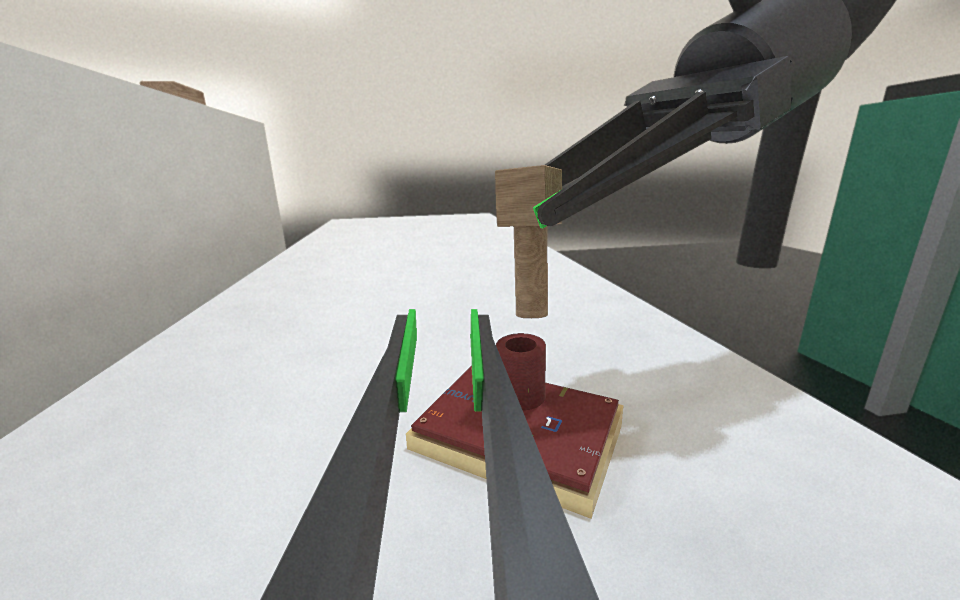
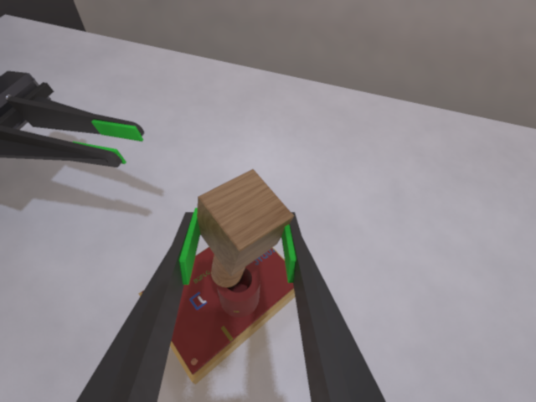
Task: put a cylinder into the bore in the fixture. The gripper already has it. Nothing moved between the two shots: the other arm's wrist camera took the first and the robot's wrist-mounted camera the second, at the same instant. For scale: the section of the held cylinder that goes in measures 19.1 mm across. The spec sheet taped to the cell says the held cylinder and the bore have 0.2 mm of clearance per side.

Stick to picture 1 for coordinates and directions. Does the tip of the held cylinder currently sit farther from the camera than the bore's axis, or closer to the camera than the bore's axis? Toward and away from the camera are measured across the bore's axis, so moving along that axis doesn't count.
Closer

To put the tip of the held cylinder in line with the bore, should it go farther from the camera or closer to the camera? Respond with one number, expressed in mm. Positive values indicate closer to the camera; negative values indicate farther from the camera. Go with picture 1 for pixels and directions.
-3.7

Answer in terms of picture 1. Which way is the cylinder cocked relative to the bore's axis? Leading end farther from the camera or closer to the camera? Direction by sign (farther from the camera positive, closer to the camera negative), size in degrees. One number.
-11

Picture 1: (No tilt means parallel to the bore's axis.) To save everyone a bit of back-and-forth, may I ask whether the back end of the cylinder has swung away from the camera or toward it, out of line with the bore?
Away

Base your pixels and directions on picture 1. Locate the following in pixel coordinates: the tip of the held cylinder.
(531, 314)

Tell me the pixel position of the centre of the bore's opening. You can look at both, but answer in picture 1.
(520, 344)

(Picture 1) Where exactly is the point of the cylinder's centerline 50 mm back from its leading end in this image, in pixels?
(530, 228)

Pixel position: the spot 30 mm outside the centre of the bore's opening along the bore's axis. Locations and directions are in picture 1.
(519, 299)

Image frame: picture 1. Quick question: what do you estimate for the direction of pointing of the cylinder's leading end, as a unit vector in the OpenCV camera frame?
[0.04, 0.98, 0.20]

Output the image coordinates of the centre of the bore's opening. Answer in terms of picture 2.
(238, 278)

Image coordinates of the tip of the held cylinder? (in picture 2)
(226, 272)

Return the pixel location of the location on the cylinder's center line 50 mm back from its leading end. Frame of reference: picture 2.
(236, 239)

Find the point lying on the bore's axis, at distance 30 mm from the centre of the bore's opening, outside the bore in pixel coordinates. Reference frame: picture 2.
(236, 260)

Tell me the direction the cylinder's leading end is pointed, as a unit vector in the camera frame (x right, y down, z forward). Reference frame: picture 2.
[-0.22, 0.52, 0.82]

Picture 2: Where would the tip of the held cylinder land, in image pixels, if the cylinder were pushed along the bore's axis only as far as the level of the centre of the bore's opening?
(228, 285)

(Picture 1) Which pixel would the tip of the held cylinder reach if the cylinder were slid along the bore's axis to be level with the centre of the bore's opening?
(532, 347)
